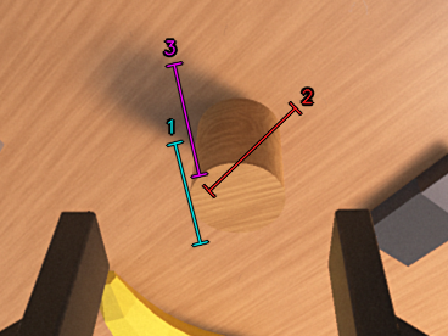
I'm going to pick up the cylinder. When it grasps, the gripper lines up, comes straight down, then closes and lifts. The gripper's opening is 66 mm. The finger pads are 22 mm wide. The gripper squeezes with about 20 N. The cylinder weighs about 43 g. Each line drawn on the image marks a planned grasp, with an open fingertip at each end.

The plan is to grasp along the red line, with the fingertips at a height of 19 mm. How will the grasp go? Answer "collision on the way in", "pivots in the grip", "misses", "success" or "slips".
success
